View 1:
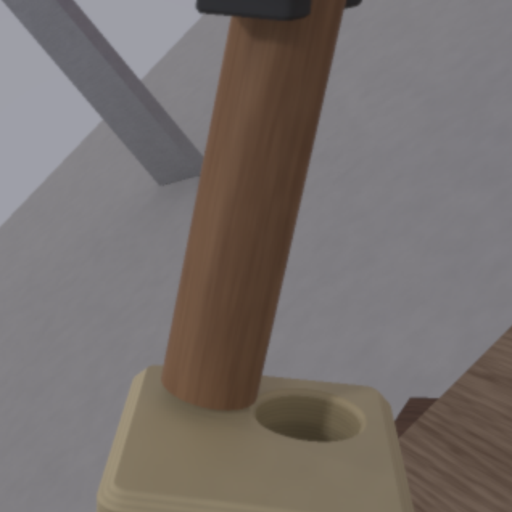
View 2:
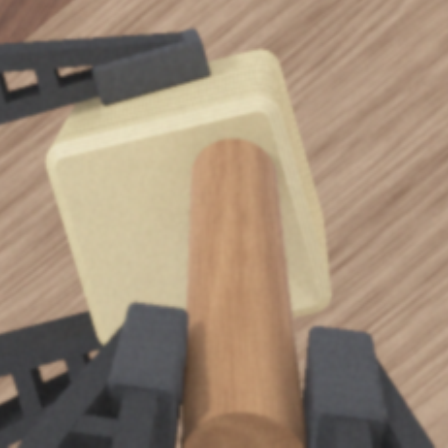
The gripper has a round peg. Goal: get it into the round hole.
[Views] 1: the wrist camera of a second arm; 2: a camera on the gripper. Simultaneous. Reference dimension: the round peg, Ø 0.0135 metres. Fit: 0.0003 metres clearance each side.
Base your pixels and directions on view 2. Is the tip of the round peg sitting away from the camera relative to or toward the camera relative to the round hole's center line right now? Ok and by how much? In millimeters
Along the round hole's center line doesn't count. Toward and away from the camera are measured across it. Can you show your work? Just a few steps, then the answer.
View 2: leading end at (233, 178), round hole at (238, 259)
View 1: leading end at (208, 386), round hole at (307, 413)
Let g be the gap along the axis, d the offset away from view 2's camera, and s the offset to the right in view 2
s ≈ -1.7 mm
In view 2 it looks -12.5 mm out along the axis: 0.37 g + 0.93 d + 0.01 s = -12.5
In view 1 it looks 1.8 mm out along the axis: 0.9 g - 0.12 d + 0.42 s = 1.8
Solving: g = 1.0 mm, d = -13.8 mm
=> toward, 13.8 mm

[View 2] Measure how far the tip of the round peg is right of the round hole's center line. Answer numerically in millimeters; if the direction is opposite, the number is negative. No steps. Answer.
-1.7

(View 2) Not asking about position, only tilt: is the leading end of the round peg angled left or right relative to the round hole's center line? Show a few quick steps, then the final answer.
Leading end at (233, 178)
50 mm back along its center line: (240, 356)
If it were straight, that would be at (221, 312)
The difference has a component of 21.8 px right
At about 8.46 px/mm, that's 21.8 / 8.46 = 2.6 mm
Its tail end leans asin(2.6 / 50) = 3° that way, so its leading end points left
=> left

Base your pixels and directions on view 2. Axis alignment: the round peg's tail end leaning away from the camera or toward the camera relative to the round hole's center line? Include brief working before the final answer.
If it were straight, the round peg would be seen about 19° from end-on
It's seen about 25° from end-on
Its tail end leans 25 - 19 = 6° away from the camera, so its leading end points toward the camera
=> away
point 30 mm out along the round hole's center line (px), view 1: (330, 199)
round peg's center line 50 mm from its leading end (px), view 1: (283, 28)
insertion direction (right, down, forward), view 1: [-0.04, 0.96, 0.29]
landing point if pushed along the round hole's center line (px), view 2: (233, 176)
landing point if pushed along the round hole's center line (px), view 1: (208, 393)

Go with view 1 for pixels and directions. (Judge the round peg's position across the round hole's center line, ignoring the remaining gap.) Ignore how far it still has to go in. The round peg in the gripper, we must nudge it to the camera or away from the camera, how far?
To the camera, 2.9 mm.
